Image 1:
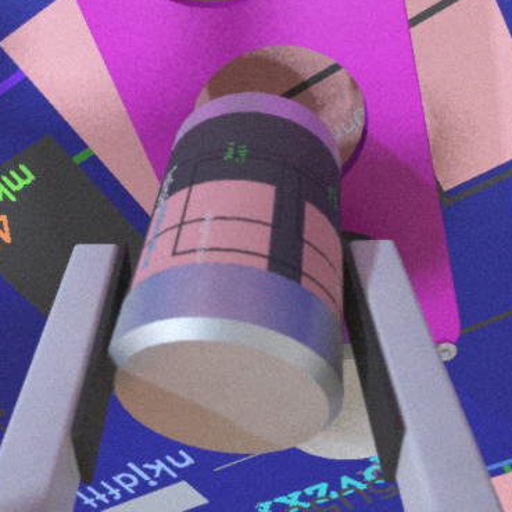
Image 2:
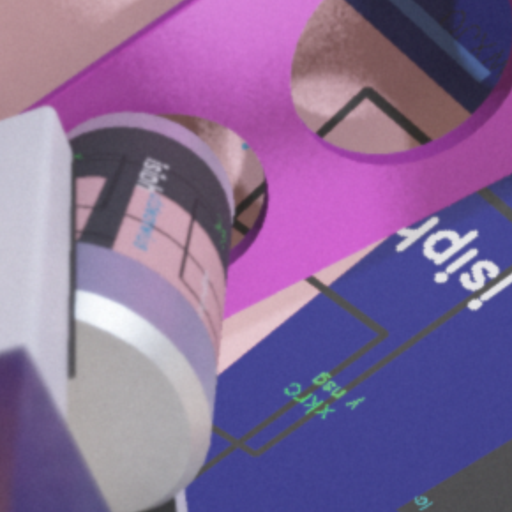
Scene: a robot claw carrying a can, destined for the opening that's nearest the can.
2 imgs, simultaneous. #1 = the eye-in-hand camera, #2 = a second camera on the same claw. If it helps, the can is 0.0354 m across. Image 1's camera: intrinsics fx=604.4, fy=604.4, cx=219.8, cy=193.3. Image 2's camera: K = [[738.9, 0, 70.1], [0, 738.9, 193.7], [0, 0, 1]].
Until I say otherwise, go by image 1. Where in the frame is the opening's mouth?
[279, 130]
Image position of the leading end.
[256, 157]
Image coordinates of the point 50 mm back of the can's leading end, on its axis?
[226, 360]
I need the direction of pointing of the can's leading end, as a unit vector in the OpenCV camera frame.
[0.14, -0.67, 0.73]
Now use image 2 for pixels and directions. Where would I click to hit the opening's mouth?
[167, 205]
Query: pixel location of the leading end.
[135, 199]
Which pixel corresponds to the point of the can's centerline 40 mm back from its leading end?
[87, 333]
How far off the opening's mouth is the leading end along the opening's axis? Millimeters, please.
3 mm
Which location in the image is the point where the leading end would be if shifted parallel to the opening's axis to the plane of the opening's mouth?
[135, 191]
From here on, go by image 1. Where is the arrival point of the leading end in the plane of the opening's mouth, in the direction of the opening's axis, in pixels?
[256, 150]
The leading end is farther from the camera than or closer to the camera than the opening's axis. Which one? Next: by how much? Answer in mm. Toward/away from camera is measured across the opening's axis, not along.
farther, 4 mm
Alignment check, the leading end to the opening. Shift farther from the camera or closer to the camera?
closer
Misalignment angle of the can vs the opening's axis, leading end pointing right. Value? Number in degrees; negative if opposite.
7
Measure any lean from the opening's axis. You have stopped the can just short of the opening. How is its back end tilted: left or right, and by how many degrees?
Left, 7°
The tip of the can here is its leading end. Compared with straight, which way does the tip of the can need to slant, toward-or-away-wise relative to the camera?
Away from the camera
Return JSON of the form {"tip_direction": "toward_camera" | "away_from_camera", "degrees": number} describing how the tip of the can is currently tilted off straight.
{"tip_direction": "toward_camera", "degrees": 9}
